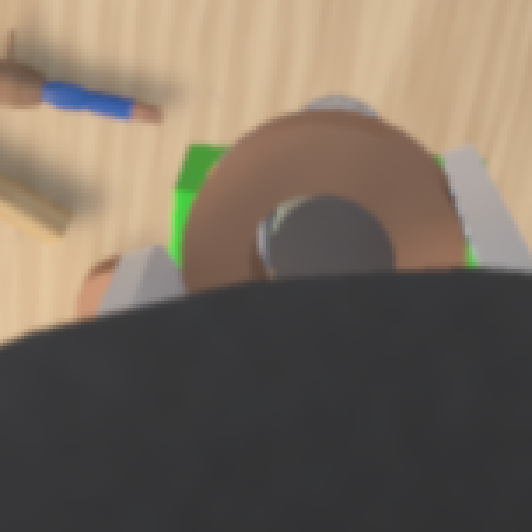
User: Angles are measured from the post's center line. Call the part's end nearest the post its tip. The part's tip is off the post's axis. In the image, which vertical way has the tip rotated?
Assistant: Up

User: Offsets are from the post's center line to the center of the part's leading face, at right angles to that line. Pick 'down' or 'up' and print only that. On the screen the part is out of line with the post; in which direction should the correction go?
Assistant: down
